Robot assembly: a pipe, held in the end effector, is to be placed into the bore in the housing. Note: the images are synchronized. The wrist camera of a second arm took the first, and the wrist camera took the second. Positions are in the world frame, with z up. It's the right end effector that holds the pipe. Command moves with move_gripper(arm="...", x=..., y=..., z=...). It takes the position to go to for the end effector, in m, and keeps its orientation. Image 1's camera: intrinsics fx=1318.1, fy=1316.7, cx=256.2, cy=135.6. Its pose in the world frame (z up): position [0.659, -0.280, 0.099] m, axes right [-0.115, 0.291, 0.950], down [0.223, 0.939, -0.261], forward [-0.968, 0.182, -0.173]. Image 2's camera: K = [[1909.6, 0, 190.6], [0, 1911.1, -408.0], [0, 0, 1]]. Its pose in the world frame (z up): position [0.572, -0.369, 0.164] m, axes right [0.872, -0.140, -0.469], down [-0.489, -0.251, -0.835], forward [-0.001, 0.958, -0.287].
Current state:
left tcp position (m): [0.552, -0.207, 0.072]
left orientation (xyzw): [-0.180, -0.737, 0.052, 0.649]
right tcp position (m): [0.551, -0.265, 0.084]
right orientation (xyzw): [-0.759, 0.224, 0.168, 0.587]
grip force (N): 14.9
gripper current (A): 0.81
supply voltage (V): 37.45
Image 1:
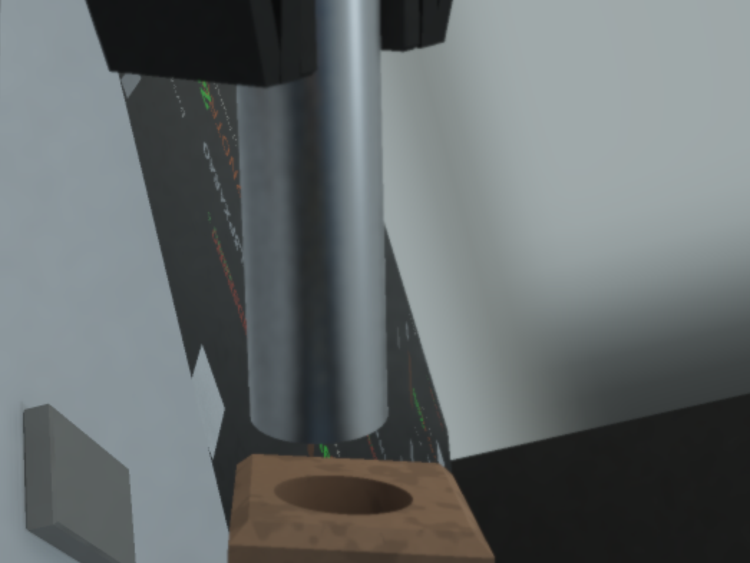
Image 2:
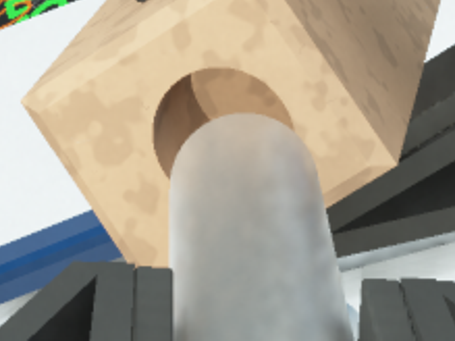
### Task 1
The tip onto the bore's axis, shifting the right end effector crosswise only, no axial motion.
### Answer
move_gripper(arm="right", x=0.549, y=-0.264, z=0.086)
